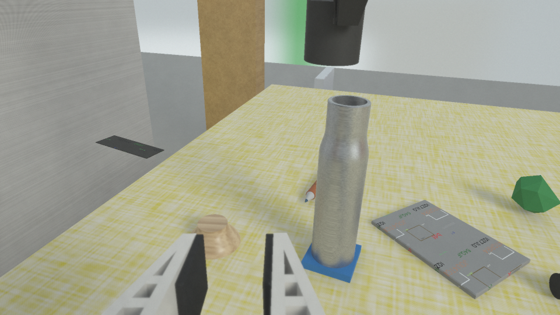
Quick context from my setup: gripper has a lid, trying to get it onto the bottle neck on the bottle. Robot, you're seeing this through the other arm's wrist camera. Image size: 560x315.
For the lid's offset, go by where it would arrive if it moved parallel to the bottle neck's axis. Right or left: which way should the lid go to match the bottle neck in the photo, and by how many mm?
Right, 12.0 mm

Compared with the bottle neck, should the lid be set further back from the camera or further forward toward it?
Further back

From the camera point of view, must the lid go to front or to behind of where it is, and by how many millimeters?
To behind, 4.1 mm
